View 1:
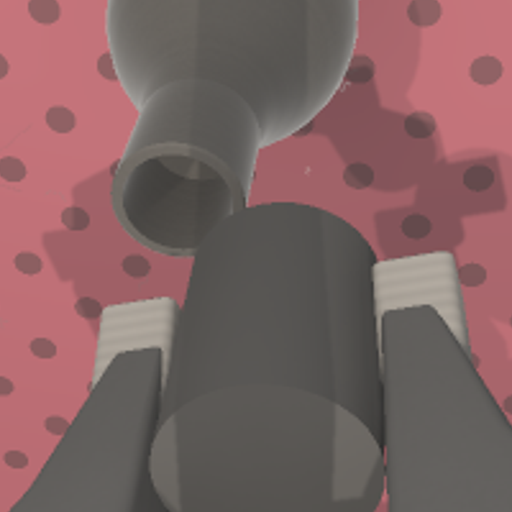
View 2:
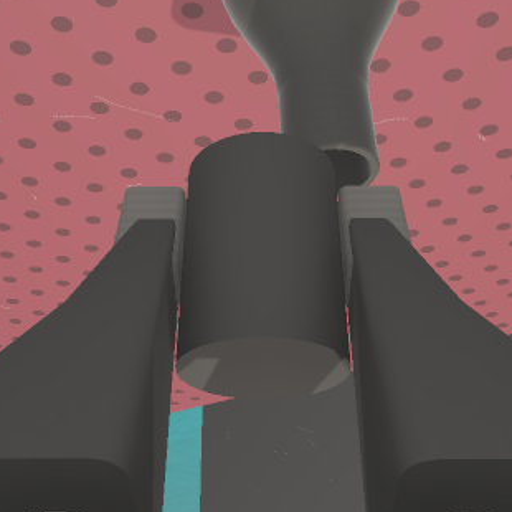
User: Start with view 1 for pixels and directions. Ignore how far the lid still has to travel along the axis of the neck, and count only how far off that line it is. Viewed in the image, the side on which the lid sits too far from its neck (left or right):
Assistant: Right
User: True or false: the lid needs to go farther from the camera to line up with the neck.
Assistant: False
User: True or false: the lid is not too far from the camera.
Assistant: False
